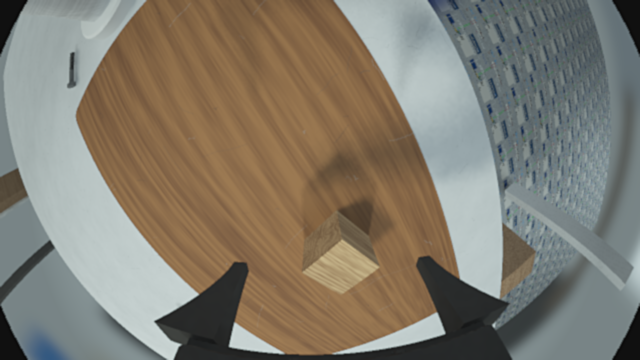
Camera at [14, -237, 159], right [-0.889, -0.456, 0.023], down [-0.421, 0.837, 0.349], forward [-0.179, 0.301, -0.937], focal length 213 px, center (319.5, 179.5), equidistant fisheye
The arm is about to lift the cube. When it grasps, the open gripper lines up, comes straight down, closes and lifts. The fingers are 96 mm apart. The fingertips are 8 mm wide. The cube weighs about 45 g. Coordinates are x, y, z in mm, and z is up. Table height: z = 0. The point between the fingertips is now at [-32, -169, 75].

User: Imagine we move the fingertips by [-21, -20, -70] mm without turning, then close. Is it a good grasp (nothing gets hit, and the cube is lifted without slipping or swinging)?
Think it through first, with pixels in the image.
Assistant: Open fingertips: [303, 199] and [415, 196]
Their height above the table: 5 mm
Way in: clear.
Between the pads: nothing. They close 9 mm to the side of it.
Answer: No

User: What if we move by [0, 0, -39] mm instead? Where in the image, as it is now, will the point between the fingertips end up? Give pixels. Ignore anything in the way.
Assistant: [330, 229]

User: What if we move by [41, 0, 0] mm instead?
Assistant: [262, 240]
